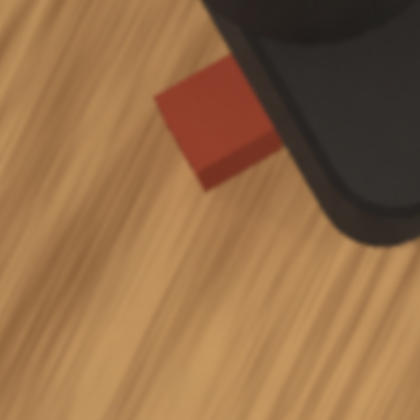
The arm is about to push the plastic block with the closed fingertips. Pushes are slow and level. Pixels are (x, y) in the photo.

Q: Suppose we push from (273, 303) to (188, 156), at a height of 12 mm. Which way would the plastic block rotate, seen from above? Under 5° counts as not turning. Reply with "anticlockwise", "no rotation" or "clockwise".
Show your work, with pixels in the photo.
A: In the photo, it goes mostly up.
The center of mass is at (220, 124). Projected to the push's height, it's at (221, 128).
The push's line passes left of the center of mass.
Pushing up, left of the center of mass, turns it clockwise.
Answer: clockwise
